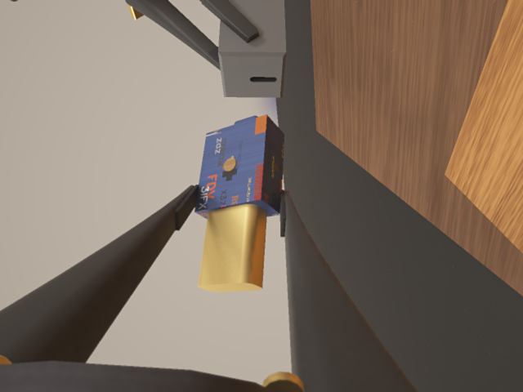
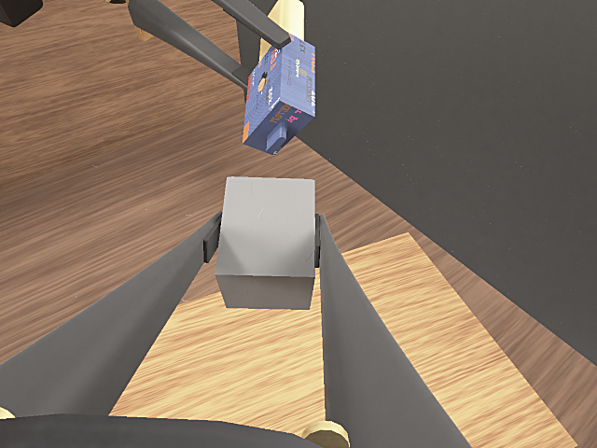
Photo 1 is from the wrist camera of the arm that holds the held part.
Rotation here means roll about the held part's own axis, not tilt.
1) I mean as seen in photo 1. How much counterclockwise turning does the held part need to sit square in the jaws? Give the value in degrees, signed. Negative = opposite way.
-30.9
